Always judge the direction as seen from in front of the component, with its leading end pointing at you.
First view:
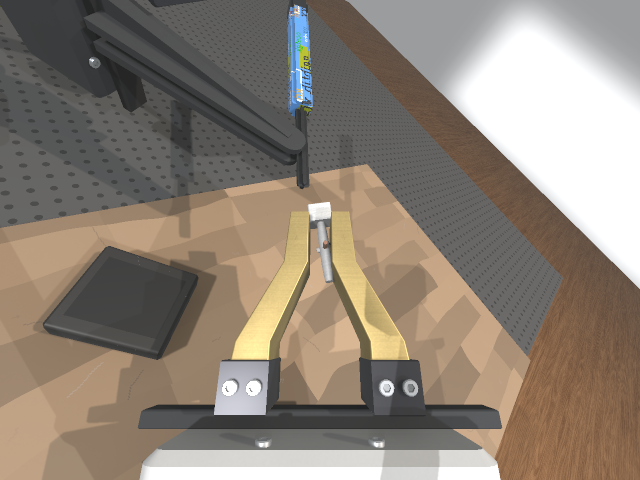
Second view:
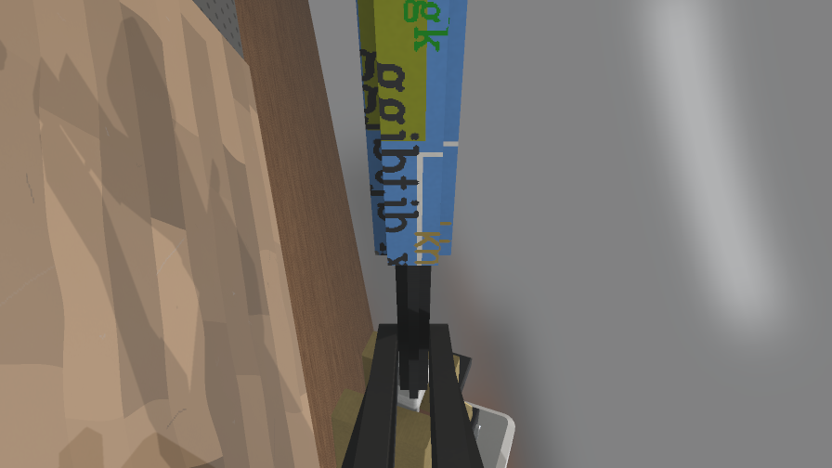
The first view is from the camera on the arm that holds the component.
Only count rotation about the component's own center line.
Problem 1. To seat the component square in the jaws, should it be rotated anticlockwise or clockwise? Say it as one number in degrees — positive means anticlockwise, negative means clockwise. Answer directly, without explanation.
0

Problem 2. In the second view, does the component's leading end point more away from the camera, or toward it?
Toward

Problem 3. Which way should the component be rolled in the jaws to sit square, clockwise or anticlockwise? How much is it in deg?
0°
